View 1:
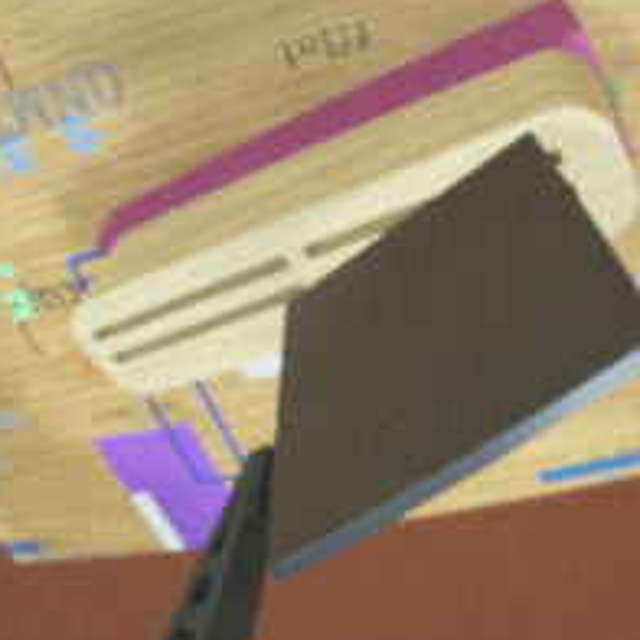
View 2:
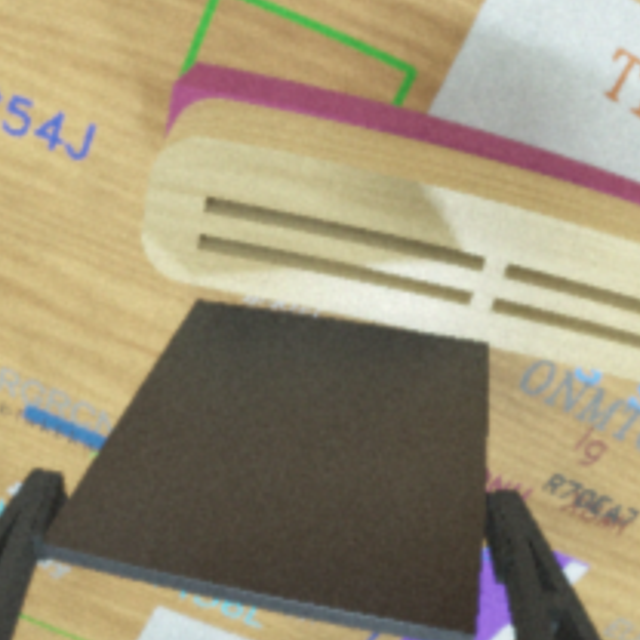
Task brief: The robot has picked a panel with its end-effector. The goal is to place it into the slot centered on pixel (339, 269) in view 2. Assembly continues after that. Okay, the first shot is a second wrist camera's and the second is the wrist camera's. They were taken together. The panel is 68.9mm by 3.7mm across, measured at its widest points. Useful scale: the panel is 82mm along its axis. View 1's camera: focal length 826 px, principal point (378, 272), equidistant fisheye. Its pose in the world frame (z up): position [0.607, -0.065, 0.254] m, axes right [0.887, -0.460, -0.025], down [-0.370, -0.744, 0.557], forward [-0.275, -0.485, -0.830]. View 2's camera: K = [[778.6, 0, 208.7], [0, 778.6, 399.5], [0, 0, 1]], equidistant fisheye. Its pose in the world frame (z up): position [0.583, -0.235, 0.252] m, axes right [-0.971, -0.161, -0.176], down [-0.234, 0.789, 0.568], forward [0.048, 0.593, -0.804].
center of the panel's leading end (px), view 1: (408, 224)
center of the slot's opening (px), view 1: (427, 206)
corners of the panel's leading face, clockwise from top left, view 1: (285, 303), (529, 127), (539, 140), (295, 313)
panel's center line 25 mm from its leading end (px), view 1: (419, 277)
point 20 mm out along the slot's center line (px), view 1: (423, 253)
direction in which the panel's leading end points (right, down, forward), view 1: [-0.06, -0.47, 0.88]
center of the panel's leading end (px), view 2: (340, 324)
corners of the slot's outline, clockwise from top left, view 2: (199, 233), (474, 291), (469, 306), (196, 249)
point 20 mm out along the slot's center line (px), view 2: (343, 309)
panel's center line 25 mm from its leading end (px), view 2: (320, 385)
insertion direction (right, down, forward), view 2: [0.10, -0.59, 0.81]
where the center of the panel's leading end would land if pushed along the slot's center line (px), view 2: (337, 292)
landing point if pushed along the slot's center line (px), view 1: (412, 188)
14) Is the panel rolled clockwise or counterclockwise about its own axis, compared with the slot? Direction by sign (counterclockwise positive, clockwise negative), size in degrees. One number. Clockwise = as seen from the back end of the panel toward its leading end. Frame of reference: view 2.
10
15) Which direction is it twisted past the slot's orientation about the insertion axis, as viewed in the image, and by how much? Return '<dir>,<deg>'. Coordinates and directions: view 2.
counterclockwise,10
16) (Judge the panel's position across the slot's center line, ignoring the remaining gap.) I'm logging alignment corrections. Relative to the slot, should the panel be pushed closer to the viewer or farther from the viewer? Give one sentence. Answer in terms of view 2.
It should be pushed closer to the viewer.
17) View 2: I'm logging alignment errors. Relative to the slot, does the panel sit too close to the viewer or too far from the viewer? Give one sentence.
It sits too far from the viewer.
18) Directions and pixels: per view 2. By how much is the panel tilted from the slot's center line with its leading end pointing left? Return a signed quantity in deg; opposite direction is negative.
-12
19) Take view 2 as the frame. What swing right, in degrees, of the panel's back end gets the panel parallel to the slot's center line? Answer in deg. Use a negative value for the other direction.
12
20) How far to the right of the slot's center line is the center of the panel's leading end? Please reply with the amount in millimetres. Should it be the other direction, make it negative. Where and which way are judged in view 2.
-1
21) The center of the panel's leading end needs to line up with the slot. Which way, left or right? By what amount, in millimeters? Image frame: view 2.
1 mm right
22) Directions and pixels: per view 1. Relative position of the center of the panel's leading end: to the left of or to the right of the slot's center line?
left
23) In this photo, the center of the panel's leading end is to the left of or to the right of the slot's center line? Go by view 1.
left
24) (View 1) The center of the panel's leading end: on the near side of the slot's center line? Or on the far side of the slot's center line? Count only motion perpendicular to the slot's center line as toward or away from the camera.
near side
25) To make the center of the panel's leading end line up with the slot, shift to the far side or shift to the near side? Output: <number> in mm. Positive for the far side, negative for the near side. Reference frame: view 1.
5
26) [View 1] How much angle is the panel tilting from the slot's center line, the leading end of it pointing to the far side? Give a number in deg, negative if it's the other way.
8
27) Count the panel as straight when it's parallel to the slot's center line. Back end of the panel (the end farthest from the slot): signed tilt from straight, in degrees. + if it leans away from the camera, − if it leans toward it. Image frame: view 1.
-8°
